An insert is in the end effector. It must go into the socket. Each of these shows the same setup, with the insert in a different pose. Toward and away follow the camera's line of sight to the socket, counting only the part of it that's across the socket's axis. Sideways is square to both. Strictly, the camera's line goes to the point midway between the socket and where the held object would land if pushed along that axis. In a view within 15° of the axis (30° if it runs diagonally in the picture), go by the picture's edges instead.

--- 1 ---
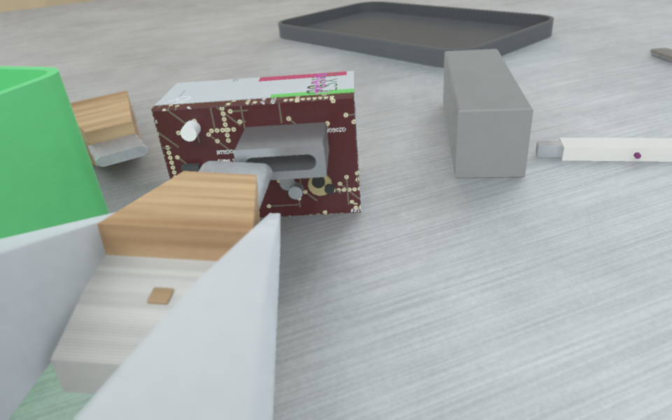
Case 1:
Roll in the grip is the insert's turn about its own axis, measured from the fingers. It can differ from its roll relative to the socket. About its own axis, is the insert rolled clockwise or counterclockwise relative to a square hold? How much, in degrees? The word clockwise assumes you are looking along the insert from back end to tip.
0°
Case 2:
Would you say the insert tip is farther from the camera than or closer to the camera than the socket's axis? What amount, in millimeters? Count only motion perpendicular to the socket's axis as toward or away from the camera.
Farther, 5.1 mm
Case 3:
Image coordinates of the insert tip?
(237, 168)
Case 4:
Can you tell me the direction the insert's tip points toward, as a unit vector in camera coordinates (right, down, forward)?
[0.07, -0.53, 0.84]

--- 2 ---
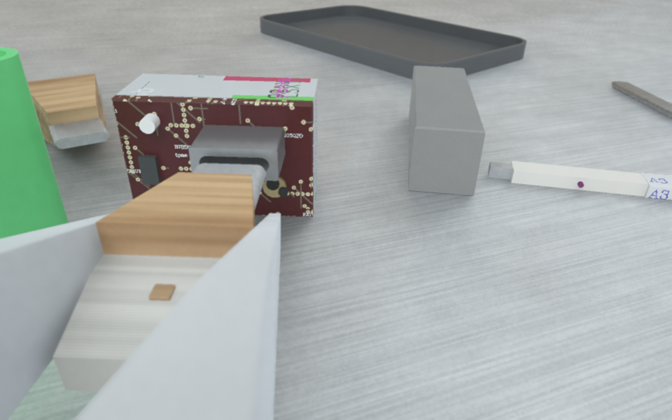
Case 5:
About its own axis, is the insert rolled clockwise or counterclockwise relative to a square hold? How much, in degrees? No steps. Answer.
0°
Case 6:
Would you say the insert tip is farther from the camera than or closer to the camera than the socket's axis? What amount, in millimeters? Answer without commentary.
0.0 mm
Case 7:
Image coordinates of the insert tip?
(231, 170)
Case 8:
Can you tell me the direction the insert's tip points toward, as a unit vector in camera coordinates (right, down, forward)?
[0.03, -0.51, 0.86]

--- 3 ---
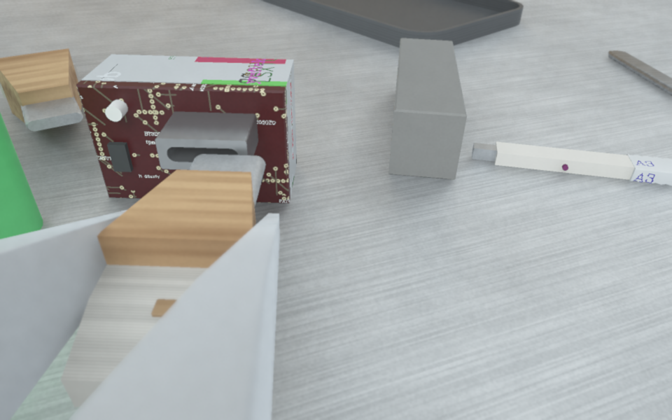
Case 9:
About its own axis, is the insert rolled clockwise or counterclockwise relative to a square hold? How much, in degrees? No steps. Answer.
0°
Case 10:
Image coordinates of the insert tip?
(230, 161)
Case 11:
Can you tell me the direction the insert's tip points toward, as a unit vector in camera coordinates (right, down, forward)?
[0.03, -0.60, 0.80]

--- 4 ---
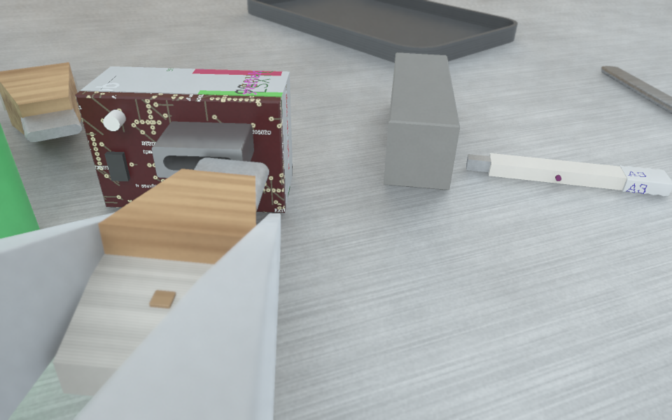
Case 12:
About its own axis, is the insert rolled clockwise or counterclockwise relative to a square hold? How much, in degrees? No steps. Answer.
Clockwise, 3°
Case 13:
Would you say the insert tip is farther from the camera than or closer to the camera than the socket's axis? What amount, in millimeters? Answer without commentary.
Closer, 4.9 mm
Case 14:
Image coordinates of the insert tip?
(234, 166)
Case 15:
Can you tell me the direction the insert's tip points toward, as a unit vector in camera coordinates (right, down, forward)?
[0.05, -0.55, 0.83]

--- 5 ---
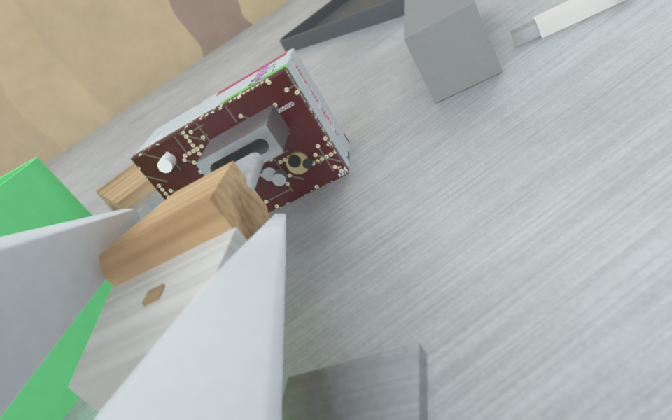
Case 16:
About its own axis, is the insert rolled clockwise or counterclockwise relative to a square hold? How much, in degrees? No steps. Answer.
Counterclockwise, 31°
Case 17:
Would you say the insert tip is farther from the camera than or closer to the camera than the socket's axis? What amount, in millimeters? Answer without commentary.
0.0 mm
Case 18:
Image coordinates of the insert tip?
(234, 170)
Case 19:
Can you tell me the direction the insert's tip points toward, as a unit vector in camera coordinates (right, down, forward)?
[0.03, -0.51, 0.86]

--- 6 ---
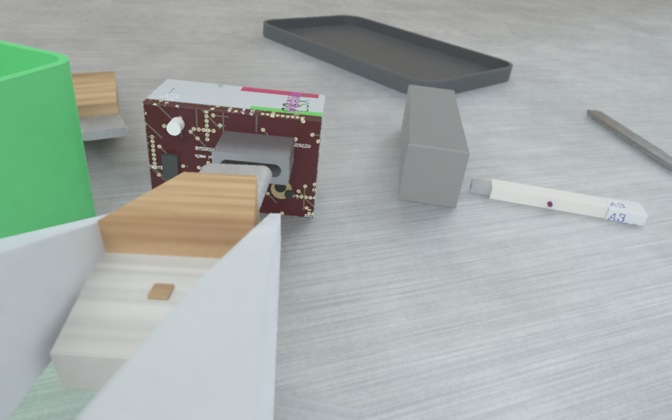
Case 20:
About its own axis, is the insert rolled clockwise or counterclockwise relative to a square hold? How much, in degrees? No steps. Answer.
0°
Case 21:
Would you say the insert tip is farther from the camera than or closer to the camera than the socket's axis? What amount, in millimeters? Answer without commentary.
Closer, 8.8 mm
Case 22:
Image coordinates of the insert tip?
(237, 171)
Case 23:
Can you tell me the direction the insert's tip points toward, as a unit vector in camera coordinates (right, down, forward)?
[0.06, -0.51, 0.86]

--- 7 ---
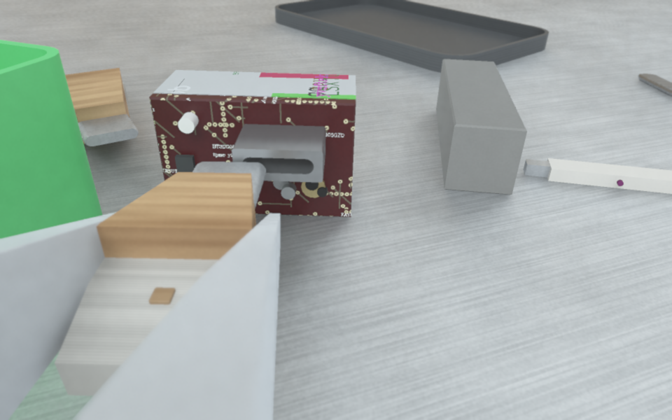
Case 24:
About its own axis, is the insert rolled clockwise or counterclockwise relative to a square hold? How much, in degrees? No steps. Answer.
Counterclockwise, 1°
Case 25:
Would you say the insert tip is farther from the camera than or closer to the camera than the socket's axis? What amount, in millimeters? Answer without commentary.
Farther, 5.0 mm
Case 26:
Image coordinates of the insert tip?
(231, 168)
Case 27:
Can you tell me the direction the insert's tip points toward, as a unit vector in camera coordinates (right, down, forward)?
[0.03, -0.53, 0.85]

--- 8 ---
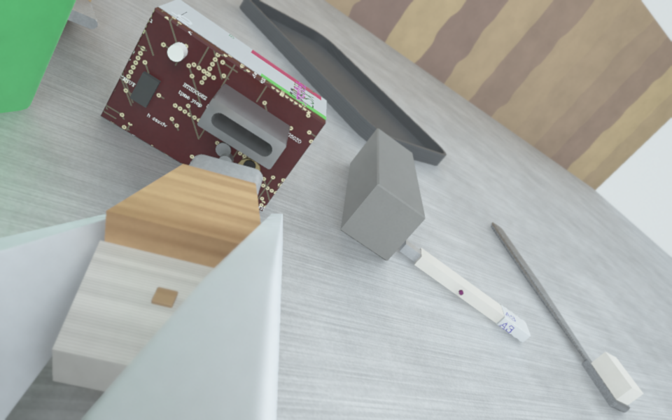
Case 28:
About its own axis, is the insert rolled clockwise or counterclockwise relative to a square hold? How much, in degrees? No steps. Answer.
Clockwise, 15°
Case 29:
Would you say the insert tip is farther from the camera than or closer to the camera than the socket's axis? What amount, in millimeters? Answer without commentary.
Farther, 5.4 mm
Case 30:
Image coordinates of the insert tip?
(228, 168)
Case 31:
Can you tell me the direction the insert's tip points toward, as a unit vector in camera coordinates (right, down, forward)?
[0.03, -0.54, 0.84]
